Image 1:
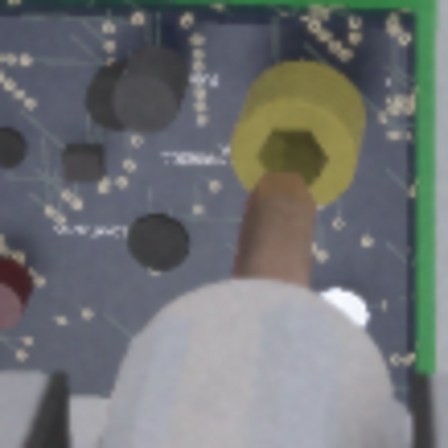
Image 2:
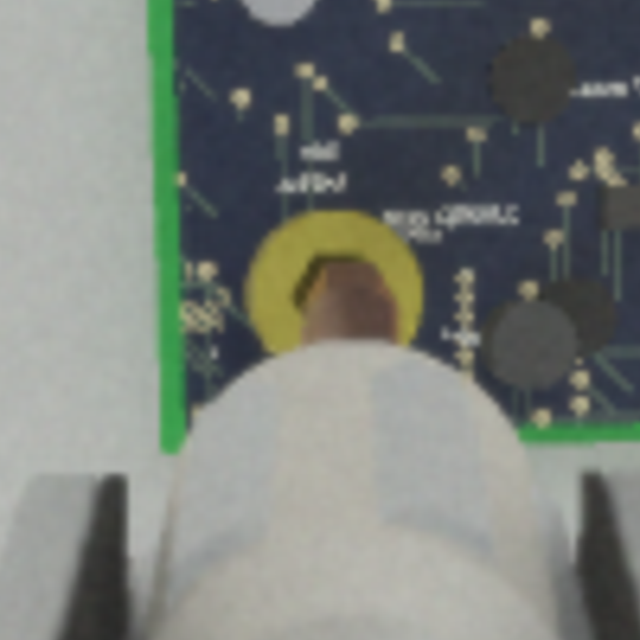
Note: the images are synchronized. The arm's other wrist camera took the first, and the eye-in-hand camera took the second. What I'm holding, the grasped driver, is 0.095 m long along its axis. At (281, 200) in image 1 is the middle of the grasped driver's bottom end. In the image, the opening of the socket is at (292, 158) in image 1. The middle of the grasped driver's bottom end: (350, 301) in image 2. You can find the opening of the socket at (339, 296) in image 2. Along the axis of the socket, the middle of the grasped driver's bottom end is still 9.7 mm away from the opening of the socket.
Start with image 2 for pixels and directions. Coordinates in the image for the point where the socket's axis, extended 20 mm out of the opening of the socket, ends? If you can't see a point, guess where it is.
(365, 303)
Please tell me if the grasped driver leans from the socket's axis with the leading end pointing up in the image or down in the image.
Up
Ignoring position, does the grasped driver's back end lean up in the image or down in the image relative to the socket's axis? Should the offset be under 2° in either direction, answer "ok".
Down
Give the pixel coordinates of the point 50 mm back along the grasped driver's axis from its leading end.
(352, 491)
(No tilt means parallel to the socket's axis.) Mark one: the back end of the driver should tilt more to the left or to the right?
right
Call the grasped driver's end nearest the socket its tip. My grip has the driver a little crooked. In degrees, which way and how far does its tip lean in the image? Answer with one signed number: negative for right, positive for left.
-6°
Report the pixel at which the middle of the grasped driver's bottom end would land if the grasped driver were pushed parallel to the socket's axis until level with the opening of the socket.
(338, 297)
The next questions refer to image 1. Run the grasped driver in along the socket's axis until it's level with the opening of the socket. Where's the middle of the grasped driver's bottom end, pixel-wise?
(293, 157)
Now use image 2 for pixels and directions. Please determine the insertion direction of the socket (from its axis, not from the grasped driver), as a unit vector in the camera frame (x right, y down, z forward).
[-0.12, -0.15, 0.98]
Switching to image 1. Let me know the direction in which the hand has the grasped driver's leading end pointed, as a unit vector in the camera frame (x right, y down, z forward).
[0.00, -0.28, 0.96]
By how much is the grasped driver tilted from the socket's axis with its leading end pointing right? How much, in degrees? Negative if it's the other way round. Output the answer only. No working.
-3
